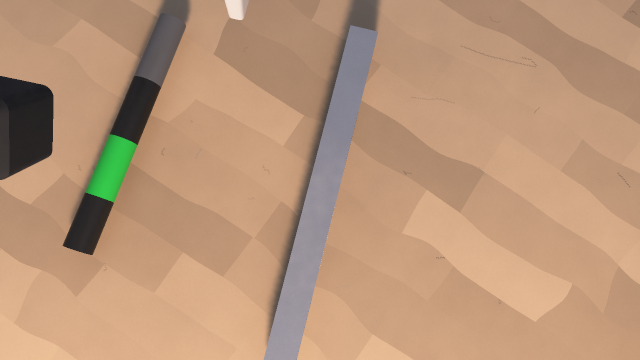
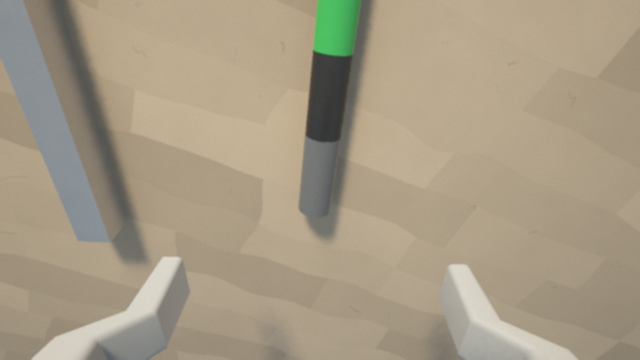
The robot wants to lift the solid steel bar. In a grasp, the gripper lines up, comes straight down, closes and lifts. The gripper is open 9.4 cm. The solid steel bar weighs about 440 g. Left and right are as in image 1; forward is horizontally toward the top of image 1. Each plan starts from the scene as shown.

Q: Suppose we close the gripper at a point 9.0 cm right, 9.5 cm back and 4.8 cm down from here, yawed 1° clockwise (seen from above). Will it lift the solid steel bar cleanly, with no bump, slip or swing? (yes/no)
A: yes

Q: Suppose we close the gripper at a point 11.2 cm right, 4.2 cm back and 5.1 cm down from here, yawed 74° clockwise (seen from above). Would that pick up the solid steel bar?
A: No.

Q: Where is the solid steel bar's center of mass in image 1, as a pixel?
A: (323, 191)

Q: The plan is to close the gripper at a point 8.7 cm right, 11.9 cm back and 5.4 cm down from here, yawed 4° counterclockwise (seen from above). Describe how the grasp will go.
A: It's held firmly, and lifts cleanly.

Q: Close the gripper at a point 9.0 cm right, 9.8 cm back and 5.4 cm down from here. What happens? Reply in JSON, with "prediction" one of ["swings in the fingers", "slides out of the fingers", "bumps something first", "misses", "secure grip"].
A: {"prediction": "secure grip"}

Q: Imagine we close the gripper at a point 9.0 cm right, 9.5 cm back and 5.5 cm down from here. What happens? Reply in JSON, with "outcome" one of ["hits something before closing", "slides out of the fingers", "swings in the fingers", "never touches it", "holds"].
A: {"outcome": "holds"}

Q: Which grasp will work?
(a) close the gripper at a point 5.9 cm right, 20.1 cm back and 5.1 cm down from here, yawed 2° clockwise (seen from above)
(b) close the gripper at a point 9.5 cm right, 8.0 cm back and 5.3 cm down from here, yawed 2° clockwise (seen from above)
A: (b)

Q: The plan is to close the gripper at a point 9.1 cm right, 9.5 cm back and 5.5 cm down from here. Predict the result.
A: It's held firmly, and lifts cleanly.
